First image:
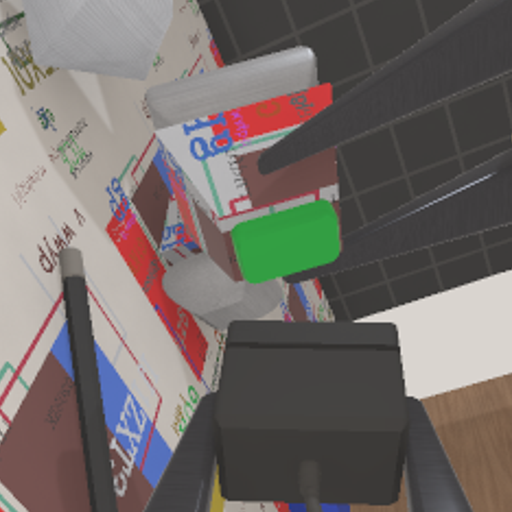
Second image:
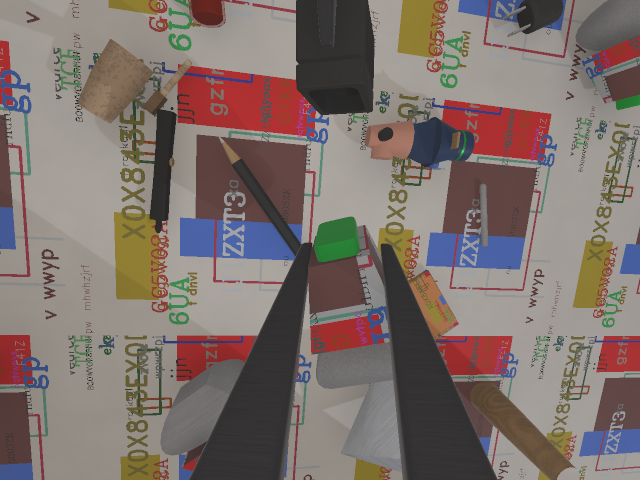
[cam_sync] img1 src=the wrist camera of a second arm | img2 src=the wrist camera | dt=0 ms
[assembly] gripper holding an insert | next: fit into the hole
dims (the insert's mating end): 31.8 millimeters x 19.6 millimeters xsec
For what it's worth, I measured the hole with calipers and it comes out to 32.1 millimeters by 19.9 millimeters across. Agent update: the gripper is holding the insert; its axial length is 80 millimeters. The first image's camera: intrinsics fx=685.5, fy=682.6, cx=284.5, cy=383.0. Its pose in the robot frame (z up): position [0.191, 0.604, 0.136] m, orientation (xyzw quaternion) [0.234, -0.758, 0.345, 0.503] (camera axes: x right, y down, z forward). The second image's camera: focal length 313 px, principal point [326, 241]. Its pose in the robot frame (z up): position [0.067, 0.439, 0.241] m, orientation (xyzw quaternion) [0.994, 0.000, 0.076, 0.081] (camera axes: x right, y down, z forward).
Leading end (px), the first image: [290, 251]
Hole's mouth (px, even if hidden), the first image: [311, 364]
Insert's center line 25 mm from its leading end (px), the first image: [269, 200]
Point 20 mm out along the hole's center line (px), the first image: [312, 315]
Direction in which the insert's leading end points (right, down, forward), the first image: [0.27, 0.77, -0.58]
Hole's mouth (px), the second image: [338, 101]
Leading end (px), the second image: [335, 230]
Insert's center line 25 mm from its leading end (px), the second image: [347, 275]
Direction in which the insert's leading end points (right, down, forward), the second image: [-0.26, -0.89, -0.37]
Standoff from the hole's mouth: 55.9 mm
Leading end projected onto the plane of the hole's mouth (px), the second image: [336, 106]
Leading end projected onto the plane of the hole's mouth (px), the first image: [282, 371]

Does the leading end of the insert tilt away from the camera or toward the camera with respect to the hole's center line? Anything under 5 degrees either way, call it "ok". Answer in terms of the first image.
Away

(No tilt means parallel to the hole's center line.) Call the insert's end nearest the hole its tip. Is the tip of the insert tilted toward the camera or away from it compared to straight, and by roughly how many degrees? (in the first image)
Away from the camera, 11.3°

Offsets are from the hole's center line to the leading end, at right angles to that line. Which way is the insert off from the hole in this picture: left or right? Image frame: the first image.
left

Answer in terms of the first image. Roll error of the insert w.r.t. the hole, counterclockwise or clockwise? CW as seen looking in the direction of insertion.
Clockwise

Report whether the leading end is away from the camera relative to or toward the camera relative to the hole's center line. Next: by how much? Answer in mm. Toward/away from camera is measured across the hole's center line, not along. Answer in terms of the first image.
2.5 mm away

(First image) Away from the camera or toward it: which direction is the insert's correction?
Toward the camera.

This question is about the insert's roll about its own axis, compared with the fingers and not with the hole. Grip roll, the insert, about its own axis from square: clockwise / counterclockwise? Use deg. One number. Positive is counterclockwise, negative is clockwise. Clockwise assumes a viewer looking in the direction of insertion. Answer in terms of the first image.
-0.4

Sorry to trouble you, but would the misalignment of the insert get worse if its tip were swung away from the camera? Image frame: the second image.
No

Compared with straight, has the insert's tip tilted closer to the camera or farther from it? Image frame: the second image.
Closer to the camera.
